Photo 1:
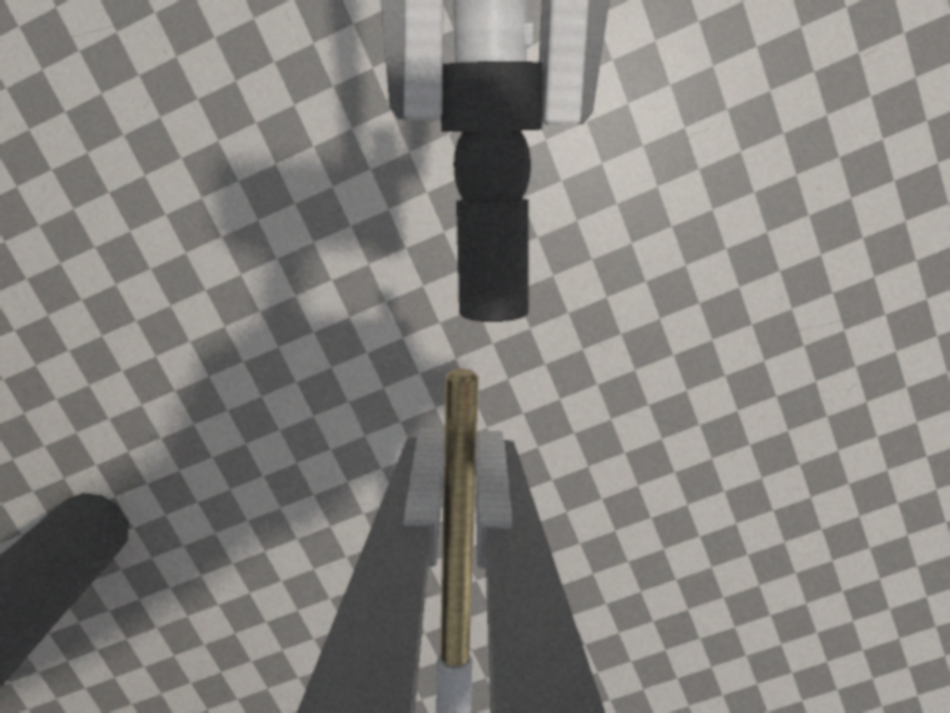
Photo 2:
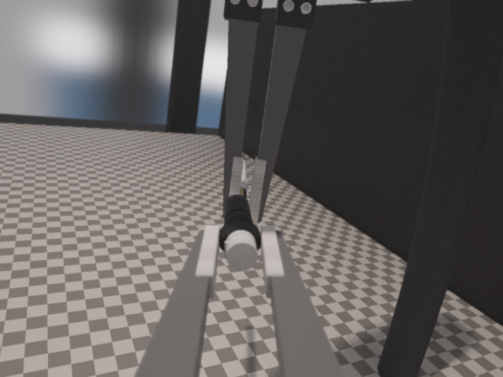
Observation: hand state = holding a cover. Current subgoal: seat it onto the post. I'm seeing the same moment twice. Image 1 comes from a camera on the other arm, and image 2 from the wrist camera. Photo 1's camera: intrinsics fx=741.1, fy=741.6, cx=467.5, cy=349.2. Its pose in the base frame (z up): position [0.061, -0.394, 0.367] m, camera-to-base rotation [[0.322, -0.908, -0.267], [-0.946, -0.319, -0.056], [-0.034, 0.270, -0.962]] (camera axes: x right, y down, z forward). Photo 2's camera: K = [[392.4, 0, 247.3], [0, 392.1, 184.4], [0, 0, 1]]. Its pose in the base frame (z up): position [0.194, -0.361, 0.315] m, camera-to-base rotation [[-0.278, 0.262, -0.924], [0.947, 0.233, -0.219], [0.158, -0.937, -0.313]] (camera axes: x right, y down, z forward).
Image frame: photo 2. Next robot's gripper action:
Tilt the cover's back end 3° left, pivoting on its leading end. Shift the cover 2.5 mm right and 21.7 mm away from the camera. Then guide it straight on.
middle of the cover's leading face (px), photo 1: (493, 313)
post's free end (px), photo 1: (462, 372)
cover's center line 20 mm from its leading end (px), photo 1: (492, 186)
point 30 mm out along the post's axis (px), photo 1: (466, 216)
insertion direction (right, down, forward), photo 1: [-0.03, 0.96, 0.28]
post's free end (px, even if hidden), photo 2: (241, 234)
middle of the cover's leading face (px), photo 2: (236, 206)
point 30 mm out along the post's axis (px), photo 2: (241, 263)
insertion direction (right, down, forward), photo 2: [-0.02, -0.31, 0.95]
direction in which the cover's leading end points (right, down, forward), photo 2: [-0.07, -0.31, 0.95]
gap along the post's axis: 17.1 mm
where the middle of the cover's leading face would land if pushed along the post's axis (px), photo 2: (236, 193)
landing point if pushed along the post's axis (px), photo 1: (490, 413)
